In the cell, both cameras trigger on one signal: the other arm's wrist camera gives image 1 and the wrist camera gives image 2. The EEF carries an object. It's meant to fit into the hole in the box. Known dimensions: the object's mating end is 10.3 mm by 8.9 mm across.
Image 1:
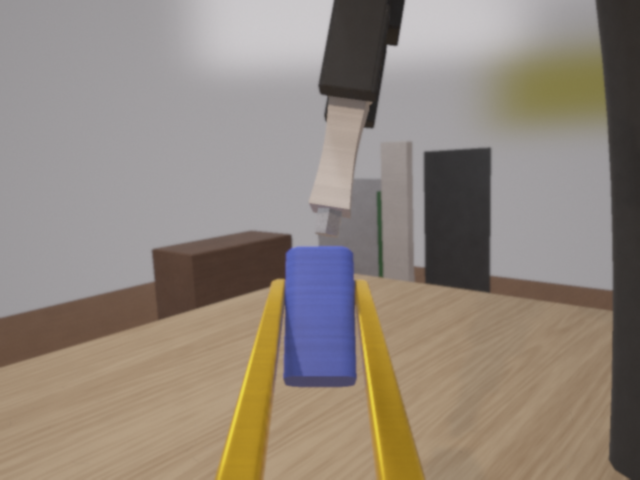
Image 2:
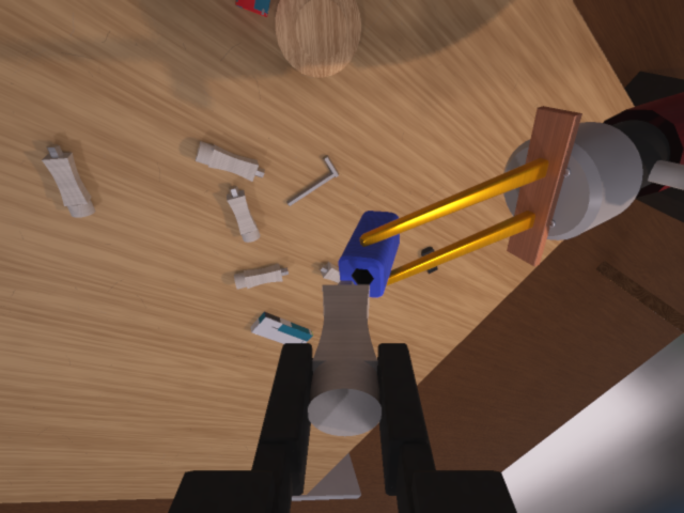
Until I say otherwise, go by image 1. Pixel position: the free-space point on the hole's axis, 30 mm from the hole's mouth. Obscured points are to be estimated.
[323, 183]
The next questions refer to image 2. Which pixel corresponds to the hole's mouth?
[362, 277]
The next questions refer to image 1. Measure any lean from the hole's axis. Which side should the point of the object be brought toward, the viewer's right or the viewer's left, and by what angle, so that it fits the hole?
The viewer's right, 10°
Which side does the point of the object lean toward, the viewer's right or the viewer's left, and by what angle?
The viewer's left, 10°
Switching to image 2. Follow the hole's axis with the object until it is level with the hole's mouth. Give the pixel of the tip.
[352, 274]
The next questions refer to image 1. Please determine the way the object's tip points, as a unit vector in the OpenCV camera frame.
[-0.17, 0.98, -0.12]
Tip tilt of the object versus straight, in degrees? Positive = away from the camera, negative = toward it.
+17°
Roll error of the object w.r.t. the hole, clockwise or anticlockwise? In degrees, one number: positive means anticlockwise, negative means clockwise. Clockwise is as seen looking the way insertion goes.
-3
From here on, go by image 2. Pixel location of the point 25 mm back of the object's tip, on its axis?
[345, 322]
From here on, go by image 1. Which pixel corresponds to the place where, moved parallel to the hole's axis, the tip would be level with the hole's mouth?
[326, 260]
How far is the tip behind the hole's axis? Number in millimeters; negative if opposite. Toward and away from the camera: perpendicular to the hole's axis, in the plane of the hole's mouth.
+4.8
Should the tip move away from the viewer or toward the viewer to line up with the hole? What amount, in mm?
Toward, 4.8 mm
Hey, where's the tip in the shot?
[326, 234]
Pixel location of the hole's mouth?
[323, 255]
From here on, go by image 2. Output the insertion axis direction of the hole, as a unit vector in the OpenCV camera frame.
[0.28, -0.57, 0.77]
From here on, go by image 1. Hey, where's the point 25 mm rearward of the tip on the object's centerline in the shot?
[337, 171]
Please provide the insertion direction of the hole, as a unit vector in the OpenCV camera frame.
[0.00, 0.91, -0.41]
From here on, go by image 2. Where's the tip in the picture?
[346, 288]
